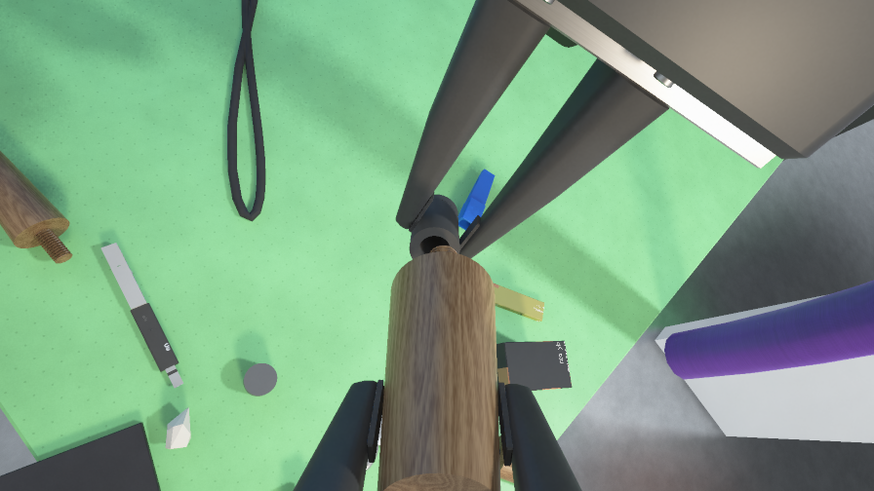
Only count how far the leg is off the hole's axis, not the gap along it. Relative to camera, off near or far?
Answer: Near
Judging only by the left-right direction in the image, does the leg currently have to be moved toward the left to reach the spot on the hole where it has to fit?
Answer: Yes
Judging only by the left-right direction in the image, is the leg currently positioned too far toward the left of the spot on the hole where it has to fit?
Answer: No
